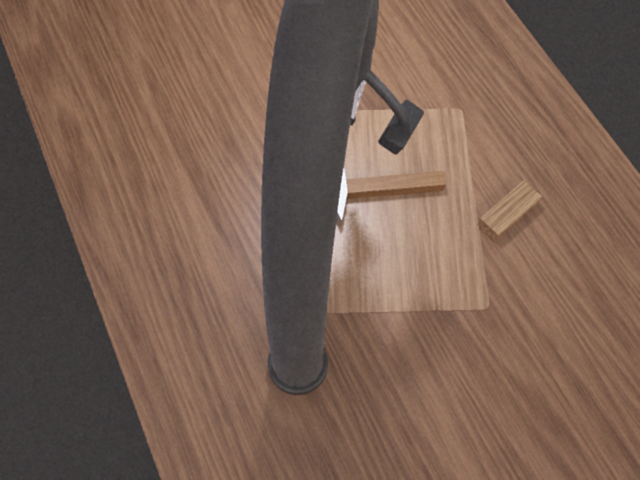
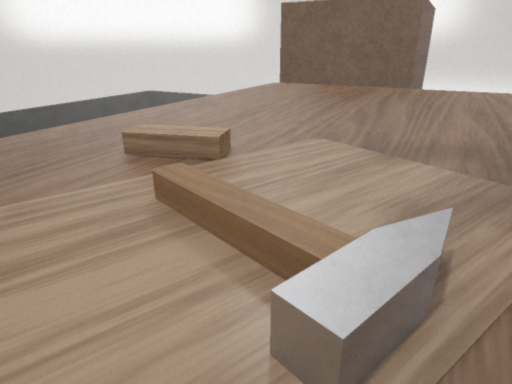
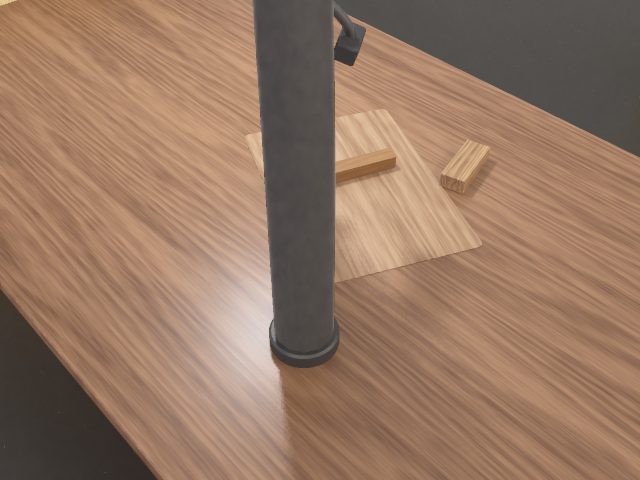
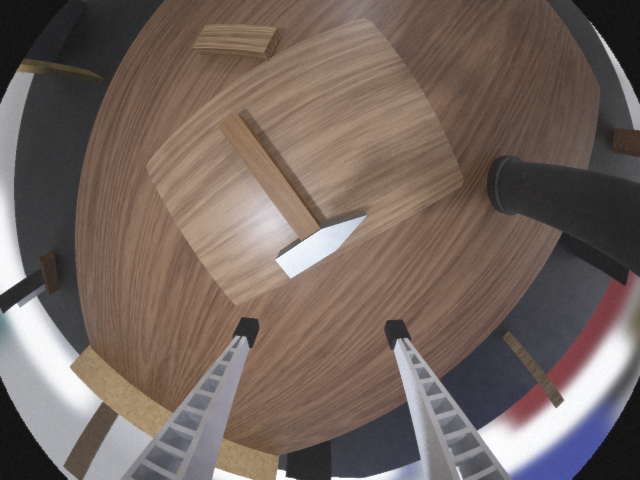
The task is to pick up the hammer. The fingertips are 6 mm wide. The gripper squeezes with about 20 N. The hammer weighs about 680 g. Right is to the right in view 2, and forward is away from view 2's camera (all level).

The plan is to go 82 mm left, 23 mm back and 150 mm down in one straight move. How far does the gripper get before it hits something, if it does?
About 150 mm
